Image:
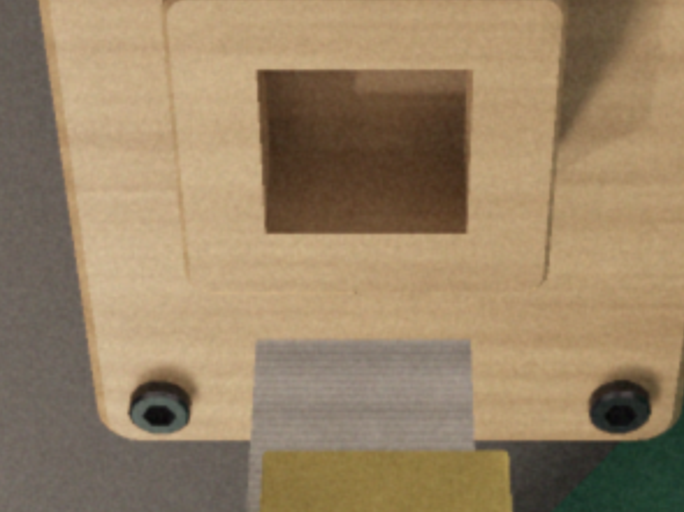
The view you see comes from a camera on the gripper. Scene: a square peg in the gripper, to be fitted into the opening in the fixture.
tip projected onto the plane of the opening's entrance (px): (365, 145)
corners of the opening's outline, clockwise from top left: (256, 69), (473, 69), (467, 234), (265, 234)
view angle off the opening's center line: 39.5 degrees
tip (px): (364, 413)
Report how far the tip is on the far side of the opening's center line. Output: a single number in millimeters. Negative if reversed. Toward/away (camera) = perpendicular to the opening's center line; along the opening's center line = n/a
-0.8
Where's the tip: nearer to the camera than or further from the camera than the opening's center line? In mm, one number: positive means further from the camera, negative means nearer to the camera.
-0.8
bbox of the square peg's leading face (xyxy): [255, 338, 470, 482]
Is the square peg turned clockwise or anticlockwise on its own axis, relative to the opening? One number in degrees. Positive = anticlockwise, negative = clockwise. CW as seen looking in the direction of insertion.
0.0
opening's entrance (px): (365, 154)
